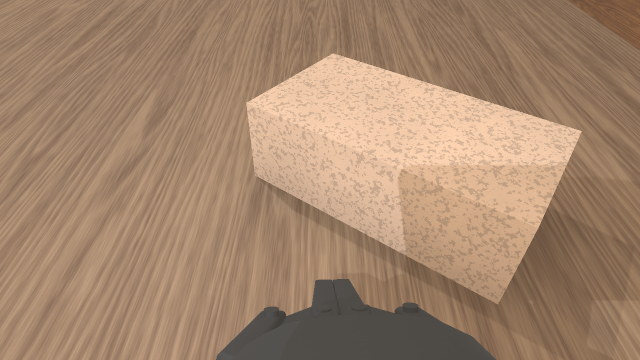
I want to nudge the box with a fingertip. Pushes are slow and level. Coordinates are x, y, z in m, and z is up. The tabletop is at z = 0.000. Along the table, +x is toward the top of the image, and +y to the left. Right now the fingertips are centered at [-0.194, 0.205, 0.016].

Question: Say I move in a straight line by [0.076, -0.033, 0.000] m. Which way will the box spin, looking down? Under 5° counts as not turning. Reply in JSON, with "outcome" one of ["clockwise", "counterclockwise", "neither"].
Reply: {"outcome": "neither"}

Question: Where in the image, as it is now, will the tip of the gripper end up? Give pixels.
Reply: [391, 177]

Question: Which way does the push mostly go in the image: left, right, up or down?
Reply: up

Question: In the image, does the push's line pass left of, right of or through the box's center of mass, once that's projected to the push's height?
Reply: Through it
